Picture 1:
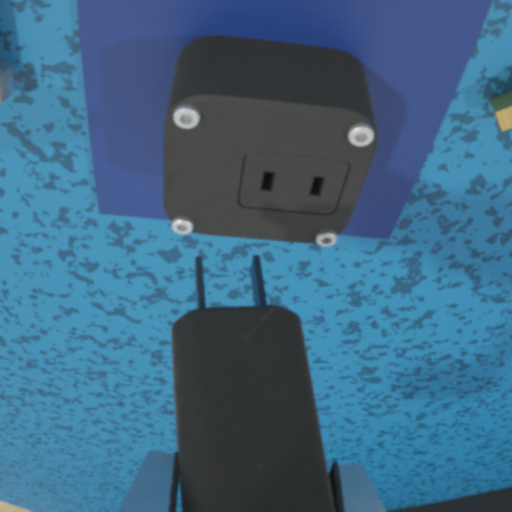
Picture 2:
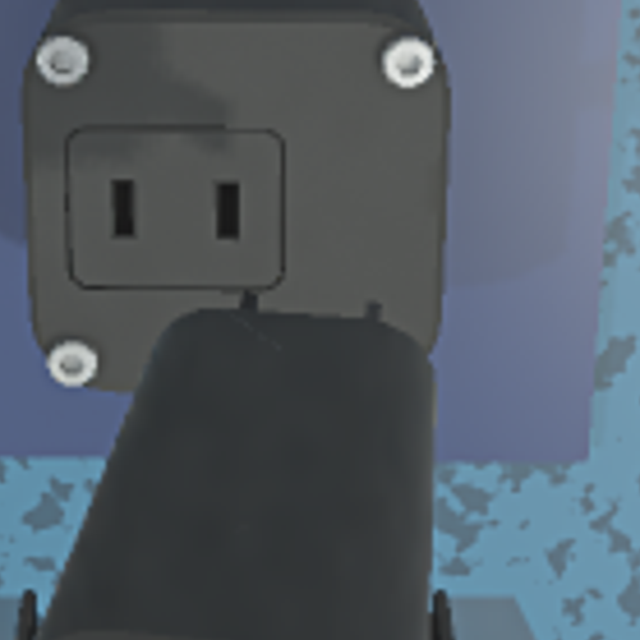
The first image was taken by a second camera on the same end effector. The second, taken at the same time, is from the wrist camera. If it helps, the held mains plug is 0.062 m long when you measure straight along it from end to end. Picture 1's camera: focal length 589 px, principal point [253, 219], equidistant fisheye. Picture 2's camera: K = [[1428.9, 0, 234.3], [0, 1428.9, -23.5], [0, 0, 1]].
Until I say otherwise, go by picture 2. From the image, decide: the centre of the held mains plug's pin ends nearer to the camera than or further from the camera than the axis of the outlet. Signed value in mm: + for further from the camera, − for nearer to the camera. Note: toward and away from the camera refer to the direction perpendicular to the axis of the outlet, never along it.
0.3
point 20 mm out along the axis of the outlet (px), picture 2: [164, 287]
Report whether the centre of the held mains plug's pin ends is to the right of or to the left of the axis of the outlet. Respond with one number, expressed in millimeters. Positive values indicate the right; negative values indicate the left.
15.5
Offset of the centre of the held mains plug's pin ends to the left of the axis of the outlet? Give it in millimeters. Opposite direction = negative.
-15.5
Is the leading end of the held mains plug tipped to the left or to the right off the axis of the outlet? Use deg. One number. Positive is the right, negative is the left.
8
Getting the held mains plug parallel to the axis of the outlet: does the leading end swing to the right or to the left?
left
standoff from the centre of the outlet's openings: 26.3 mm
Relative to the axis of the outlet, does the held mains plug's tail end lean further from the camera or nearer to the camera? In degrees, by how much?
further, 1°
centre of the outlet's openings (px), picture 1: [292, 184]
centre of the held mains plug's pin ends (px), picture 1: [226, 263]
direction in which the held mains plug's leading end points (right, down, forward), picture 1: [-0.12, -0.77, 0.62]
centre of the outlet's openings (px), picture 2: [175, 210]
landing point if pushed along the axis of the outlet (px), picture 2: [303, 216]
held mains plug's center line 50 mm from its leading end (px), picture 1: [252, 485]
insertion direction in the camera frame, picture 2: [0.01, -0.26, 0.97]
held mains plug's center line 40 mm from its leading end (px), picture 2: [259, 581]
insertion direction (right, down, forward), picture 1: [0.02, -0.77, 0.64]
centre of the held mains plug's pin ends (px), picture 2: [311, 323]
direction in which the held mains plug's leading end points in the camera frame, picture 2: [0.15, -0.26, 0.95]
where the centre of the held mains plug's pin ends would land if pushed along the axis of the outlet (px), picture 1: [231, 177]
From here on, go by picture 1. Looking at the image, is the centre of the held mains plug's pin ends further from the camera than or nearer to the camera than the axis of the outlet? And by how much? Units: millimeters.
nearer, 2.5 mm
